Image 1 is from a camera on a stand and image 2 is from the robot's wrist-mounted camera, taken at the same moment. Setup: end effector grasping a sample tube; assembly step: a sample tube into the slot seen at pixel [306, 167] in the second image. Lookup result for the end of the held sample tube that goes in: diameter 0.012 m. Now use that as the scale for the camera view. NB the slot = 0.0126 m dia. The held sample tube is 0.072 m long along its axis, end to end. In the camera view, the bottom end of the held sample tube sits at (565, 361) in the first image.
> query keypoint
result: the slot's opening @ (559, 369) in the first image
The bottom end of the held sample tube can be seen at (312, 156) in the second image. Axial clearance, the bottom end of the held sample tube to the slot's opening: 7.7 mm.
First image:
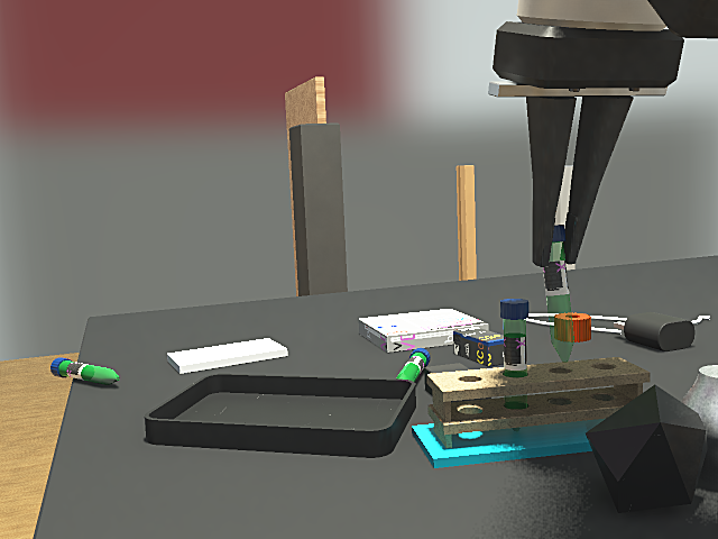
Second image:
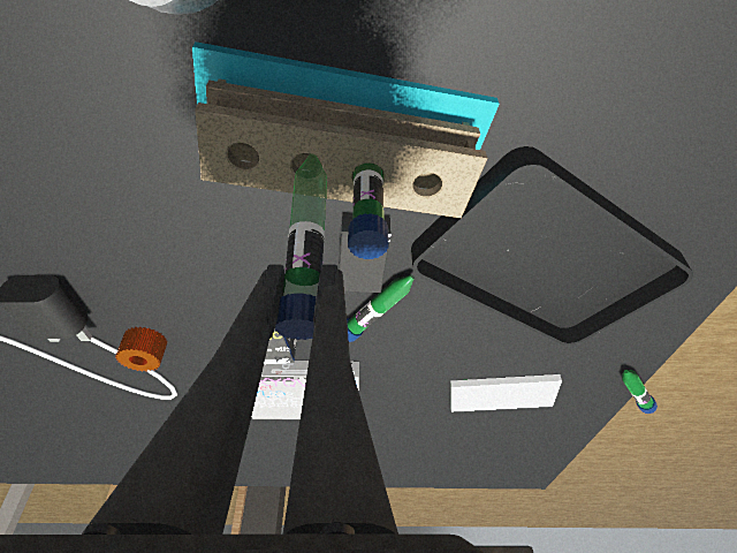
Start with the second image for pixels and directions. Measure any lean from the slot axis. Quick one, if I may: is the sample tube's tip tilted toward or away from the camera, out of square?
Toward

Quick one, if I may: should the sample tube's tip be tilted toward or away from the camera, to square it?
Away

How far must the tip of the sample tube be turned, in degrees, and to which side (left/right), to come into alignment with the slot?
2 degrees, right

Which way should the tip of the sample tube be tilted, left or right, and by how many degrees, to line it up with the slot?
Right, 2 degrees

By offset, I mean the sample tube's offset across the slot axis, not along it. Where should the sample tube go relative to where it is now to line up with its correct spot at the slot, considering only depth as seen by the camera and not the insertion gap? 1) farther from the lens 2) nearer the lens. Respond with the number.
1

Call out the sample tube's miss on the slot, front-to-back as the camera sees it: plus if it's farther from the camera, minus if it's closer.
-11.1 mm
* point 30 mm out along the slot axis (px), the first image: (559, 316)
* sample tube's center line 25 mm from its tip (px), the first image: (559, 314)
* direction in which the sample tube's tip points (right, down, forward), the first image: [0.11, 0.99, -0.03]
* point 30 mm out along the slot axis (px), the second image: (299, 216)
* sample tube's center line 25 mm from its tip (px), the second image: (308, 207)
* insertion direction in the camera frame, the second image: [0.00, -0.75, 0.66]
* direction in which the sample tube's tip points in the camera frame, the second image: [0.00, -0.86, 0.51]
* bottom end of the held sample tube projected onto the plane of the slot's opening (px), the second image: (314, 144)
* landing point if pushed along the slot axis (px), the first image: (565, 375)

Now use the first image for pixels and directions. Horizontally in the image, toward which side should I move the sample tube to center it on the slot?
The left.

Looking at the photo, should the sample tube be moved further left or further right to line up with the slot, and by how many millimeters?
Further left, 2.9 mm
